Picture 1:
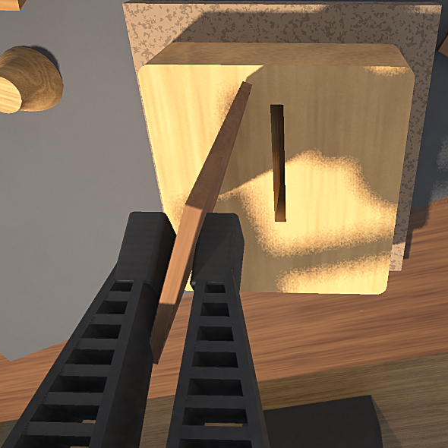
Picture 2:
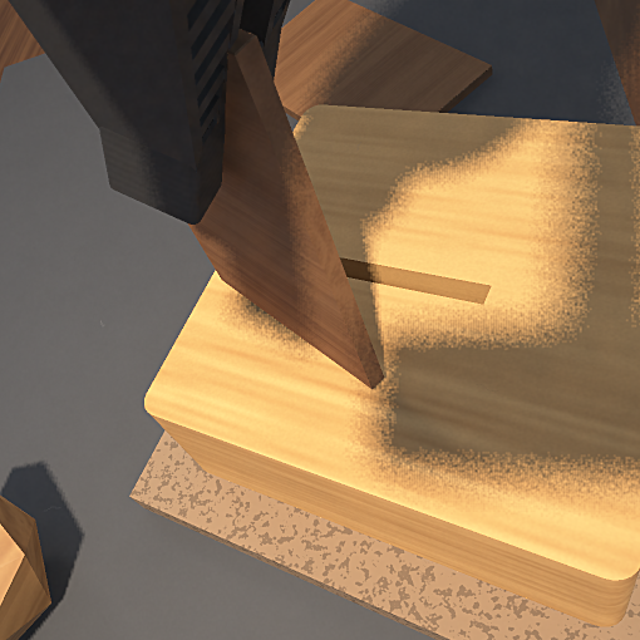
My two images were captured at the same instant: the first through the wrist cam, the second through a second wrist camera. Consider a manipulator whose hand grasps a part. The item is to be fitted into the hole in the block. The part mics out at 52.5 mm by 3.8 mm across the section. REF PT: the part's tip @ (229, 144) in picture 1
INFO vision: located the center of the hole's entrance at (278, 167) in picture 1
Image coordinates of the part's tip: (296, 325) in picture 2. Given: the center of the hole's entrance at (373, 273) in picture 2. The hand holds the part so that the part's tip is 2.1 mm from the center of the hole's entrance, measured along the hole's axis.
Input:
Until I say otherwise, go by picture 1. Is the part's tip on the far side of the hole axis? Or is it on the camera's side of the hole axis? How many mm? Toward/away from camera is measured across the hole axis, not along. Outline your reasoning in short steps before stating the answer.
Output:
Picture 1: tip at (229, 144), hole at (278, 167)
Picture 2: tip at (296, 325), hole at (373, 273)
Let g be the gap along the axis, d the offset away from picture 1's camera, and s the offset to the right in picture 1
s ≈ -21.9 mm
In picture 1 it looks -6.0 mm out along the axis: 0.45 g + 0.89 d + 0.11 s = -6.0
In picture 2 it looks -5.8 mm out along the axis: 0.61 g - 0.63 d + 0.47 s = -5.8
Solving: g = 2.1 mm, d = -5.1 mm
=> Camera's side, 5.1 mm

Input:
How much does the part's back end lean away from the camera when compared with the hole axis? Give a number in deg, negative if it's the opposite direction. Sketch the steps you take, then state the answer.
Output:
If it were straight, the part would be seen about 26° from end-on
It's seen about 26° from end-on
Its back end leans 26 - 26 = 0°
=> 0

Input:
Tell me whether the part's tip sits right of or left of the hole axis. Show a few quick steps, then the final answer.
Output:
Tip at (229, 144), hole at (278, 167)
Gap along the axis ≈ 2.1 mm
Pushed straight in, it lands at (230, 142)
Its miss has a component of 53.7 px left
Scale that way ≈ 2.46 px/mm
Offset = 53.7 / 2.46 = 21.8 mm
=> Left

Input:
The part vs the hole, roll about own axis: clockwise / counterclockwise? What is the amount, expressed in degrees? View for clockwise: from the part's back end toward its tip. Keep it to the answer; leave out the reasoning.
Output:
Clockwise, 20 degrees

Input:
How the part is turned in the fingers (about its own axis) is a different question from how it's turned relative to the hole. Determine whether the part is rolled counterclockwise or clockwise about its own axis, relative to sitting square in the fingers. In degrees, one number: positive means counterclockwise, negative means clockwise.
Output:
-20
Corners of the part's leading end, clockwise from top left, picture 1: (242, 80), (252, 84), (217, 198), (208, 196)
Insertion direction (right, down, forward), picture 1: [0.02, -0.55, 0.83]
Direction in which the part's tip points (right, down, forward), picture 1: [0.02, -0.55, 0.83]
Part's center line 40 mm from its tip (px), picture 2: (241, 216)
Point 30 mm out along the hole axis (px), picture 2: (346, 188)
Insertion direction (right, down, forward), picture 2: [0.38, 0.48, 0.79]
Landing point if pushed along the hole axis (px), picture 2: (298, 329)
